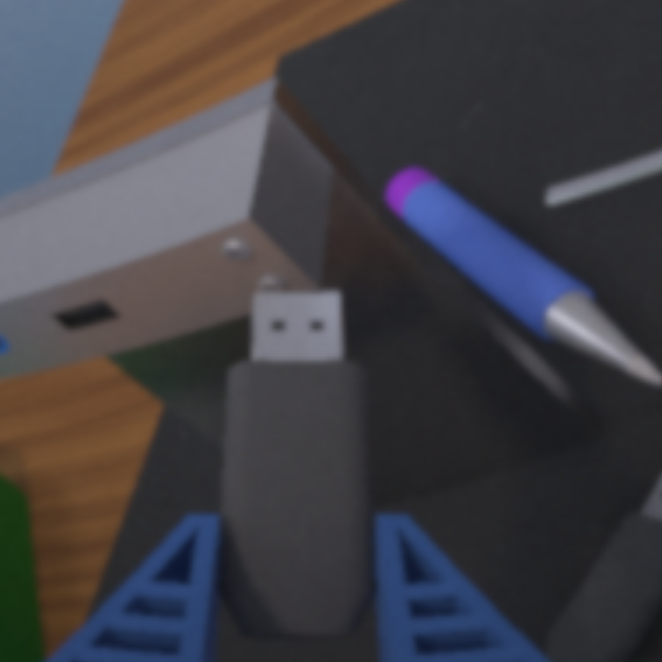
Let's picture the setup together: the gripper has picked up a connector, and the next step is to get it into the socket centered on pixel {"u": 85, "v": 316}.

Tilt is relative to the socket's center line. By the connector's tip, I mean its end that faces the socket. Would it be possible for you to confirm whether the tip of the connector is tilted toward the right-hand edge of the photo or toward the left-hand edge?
It is tilted toward the left-hand edge.
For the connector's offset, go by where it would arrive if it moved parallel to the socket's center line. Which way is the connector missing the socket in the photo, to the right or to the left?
It's missing it to the right.
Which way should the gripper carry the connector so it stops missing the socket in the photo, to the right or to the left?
It should carry it to the left.
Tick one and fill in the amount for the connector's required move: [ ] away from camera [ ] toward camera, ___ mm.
Away from camera, 29 mm
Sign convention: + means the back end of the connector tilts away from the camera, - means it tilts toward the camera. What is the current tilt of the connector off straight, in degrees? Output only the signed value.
+12
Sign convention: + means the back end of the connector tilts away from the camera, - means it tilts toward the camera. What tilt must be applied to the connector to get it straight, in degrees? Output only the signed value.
-12
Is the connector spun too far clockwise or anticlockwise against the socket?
clockwise
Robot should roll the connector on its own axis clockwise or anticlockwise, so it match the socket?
anticlockwise
